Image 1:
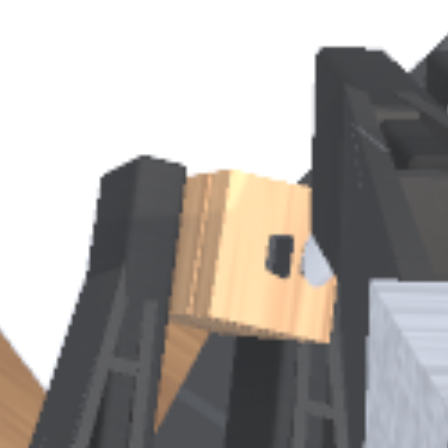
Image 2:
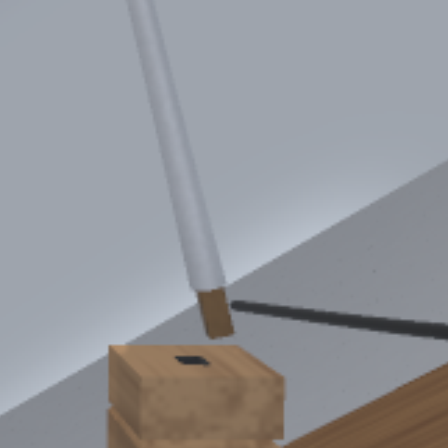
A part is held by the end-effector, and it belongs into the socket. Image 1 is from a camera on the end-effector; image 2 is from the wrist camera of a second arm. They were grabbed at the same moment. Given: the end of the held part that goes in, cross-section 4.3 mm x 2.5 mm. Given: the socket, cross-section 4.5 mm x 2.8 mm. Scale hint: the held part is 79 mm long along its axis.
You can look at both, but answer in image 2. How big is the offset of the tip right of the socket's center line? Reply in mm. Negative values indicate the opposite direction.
2.7
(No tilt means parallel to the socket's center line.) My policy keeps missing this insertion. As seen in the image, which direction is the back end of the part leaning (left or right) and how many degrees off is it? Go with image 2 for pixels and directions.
Left, 14 degrees
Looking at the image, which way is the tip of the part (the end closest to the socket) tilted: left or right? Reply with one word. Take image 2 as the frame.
right
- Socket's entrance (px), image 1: (279, 255)
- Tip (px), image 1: (312, 261)
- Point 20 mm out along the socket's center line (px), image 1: (354, 252)
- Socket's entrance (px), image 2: (192, 360)
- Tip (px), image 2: (220, 334)
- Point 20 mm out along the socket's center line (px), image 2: (196, 168)
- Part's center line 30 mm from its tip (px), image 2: (152, 53)
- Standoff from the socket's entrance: 2.7 mm
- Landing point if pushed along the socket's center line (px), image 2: (219, 360)
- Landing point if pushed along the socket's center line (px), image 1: (302, 261)
